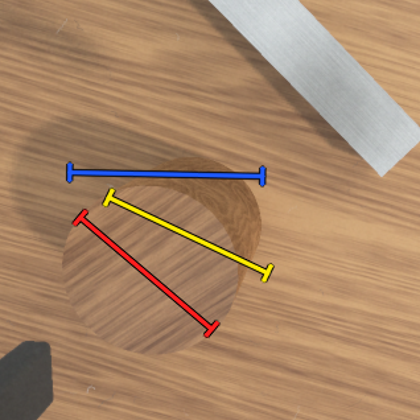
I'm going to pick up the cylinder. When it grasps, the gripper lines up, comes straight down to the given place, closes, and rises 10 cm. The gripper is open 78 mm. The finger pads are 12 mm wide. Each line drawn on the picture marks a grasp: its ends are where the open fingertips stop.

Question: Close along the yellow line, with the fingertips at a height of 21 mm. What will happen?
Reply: It's held firmly, and lifts cleanly.
